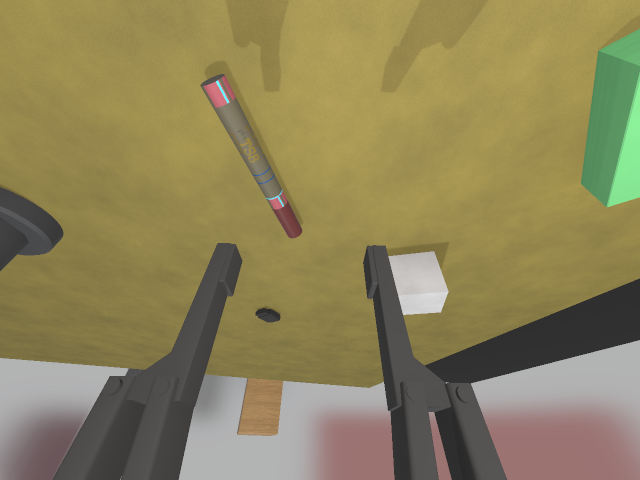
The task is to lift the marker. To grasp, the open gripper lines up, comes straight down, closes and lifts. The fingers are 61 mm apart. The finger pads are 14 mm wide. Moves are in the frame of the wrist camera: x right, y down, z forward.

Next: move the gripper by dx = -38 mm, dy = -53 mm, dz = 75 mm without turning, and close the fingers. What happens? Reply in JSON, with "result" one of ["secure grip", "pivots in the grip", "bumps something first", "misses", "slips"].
{"result": "slips"}
